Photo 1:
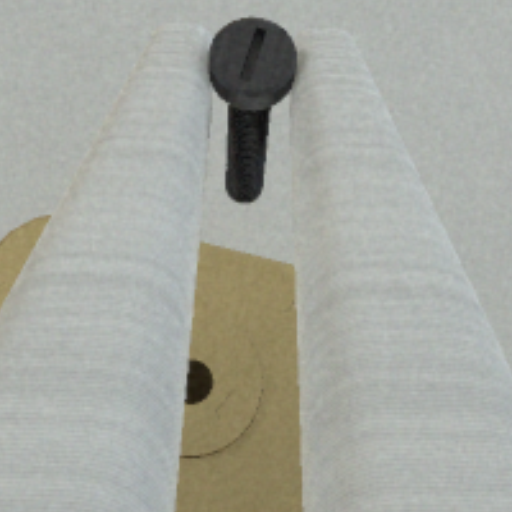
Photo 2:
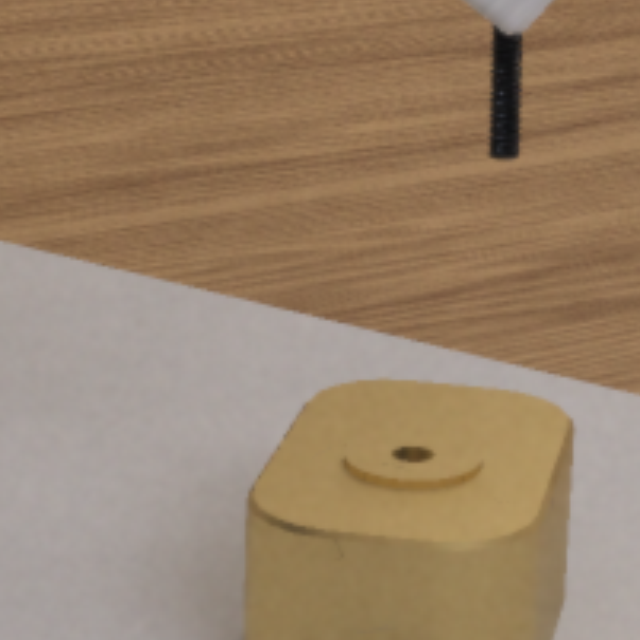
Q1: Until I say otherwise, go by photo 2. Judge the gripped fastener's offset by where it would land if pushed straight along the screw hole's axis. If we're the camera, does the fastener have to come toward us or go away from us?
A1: away from us
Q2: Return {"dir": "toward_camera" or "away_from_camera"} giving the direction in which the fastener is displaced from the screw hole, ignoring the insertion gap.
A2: {"dir": "toward_camera"}
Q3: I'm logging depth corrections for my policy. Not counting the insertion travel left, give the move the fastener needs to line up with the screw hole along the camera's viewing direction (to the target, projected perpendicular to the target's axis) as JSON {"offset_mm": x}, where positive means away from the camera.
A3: {"offset_mm": 5.4}
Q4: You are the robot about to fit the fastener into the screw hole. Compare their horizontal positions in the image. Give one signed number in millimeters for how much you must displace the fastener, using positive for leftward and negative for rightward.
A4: +9.7 mm
